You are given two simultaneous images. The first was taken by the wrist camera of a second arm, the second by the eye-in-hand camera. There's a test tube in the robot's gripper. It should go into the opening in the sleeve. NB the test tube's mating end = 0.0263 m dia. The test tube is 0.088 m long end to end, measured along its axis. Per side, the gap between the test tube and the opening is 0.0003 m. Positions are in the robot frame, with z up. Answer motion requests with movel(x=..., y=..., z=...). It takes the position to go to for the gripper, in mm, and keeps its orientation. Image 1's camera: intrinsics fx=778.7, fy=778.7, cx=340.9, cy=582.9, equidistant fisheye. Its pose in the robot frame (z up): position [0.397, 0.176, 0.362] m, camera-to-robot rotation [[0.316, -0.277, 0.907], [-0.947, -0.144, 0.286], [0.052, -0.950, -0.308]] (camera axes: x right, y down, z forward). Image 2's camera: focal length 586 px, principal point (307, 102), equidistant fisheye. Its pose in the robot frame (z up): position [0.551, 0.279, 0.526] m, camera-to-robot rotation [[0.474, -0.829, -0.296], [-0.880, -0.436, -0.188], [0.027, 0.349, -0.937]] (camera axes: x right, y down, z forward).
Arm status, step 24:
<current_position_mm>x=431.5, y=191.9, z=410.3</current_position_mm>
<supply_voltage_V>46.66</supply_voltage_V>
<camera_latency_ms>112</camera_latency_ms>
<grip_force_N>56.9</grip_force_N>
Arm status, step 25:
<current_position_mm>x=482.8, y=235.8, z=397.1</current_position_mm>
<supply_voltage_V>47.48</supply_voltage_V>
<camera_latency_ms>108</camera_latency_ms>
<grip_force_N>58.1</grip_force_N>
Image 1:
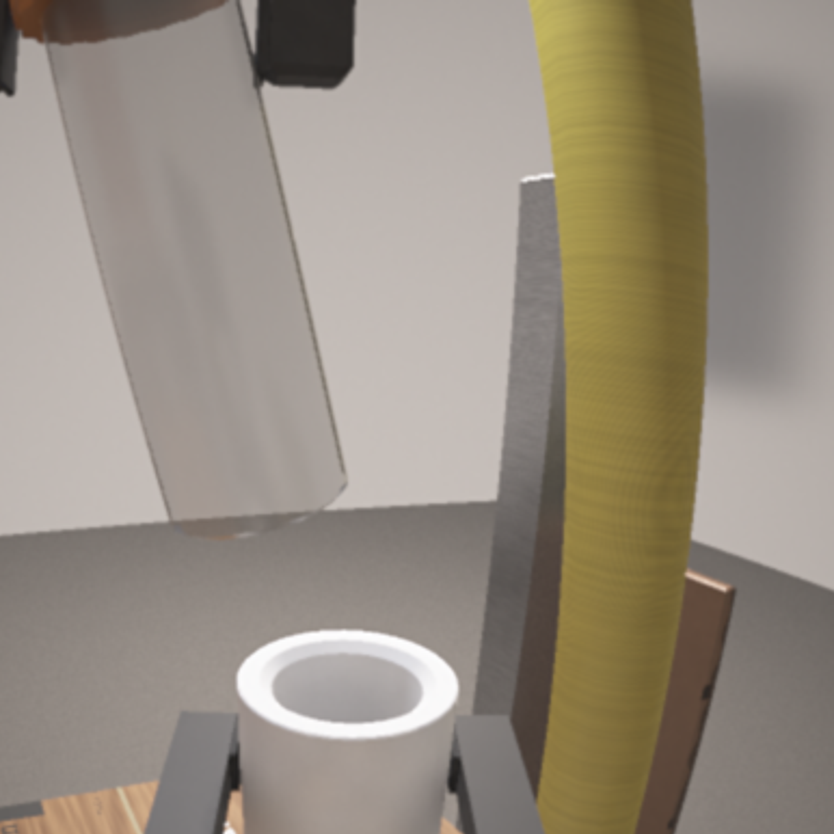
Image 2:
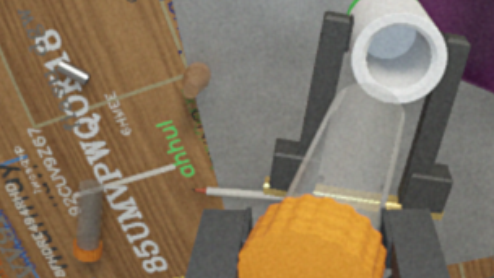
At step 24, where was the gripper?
x=431.5, y=191.9, z=410.3

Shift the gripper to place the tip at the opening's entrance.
movel(x=500.2, y=226.3, z=364.3)

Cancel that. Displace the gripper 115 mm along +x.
movel(x=597.8, y=235.8, z=397.1)

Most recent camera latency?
108 ms
